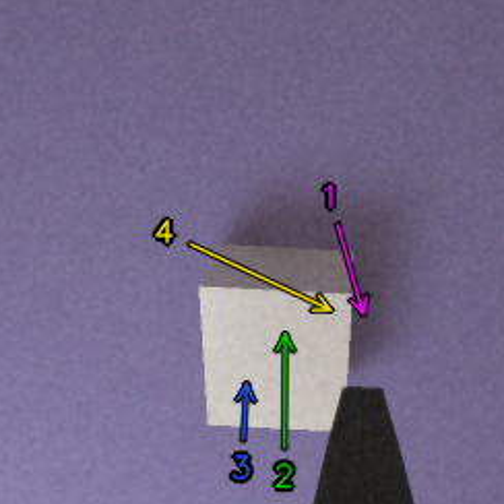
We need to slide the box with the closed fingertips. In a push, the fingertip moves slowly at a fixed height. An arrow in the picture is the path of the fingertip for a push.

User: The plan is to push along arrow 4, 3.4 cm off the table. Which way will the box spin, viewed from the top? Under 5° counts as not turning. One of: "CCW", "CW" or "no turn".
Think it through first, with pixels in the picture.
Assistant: The push goes from (190, 243) to (330, 309).
In the picture, it goes mostly right.
The center of mass is at (281, 337). Projected to the push's height, it's at (277, 353).
The push's line passes above the center of mass.
Pushing right, above the center of mass, turns it clockwise.
Answer: CW
